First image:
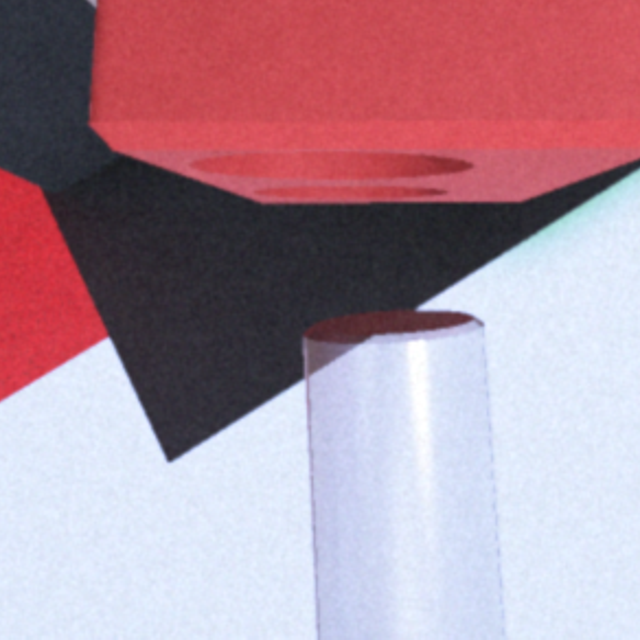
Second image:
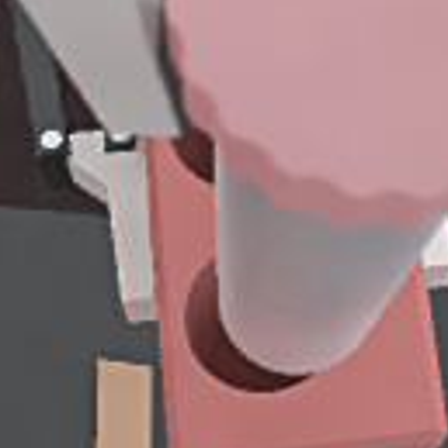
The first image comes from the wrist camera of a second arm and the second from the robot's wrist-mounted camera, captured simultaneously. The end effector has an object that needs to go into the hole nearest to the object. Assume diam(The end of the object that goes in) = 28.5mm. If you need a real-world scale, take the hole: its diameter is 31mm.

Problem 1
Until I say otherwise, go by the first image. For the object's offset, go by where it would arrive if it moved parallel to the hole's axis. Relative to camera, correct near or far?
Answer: Near
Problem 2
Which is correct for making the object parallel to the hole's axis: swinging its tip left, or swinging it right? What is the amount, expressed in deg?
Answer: right, 3°
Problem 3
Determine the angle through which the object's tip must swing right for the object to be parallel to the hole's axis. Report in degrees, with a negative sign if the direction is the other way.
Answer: 3
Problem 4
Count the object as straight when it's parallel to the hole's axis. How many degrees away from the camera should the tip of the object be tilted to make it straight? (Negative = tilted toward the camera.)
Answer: 3°
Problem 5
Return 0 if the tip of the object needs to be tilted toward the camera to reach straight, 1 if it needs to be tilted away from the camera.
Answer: 1
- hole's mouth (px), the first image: (351, 193)
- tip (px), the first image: (393, 321)
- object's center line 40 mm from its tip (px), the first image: (409, 592)
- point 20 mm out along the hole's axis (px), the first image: (350, 322)
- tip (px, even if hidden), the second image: (297, 297)
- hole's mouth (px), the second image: (263, 315)
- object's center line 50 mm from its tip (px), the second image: (315, 236)
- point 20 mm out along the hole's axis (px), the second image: (259, 292)
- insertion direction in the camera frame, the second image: [-0.07, 0.31, 0.95]
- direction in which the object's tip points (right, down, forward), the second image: [-0.13, 0.26, 0.96]
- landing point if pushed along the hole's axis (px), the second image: (297, 320)
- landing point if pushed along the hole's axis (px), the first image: (393, 193)
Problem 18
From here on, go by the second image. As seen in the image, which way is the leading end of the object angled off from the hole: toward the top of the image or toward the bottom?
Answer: top
